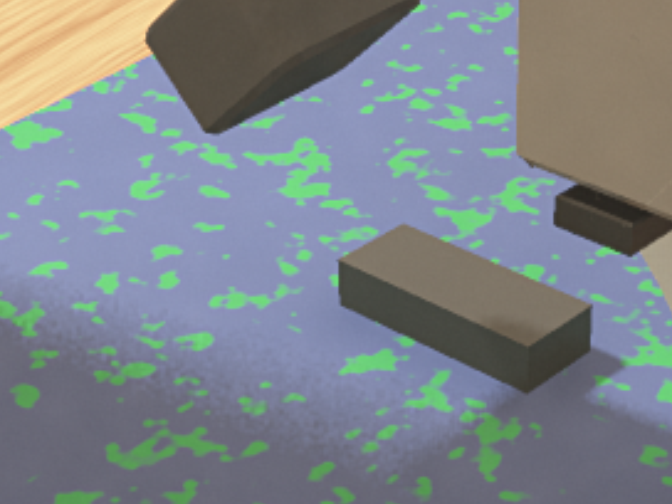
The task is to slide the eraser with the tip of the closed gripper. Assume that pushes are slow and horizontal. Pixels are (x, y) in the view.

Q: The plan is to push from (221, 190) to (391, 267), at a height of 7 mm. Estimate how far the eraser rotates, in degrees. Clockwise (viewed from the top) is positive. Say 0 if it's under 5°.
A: 0
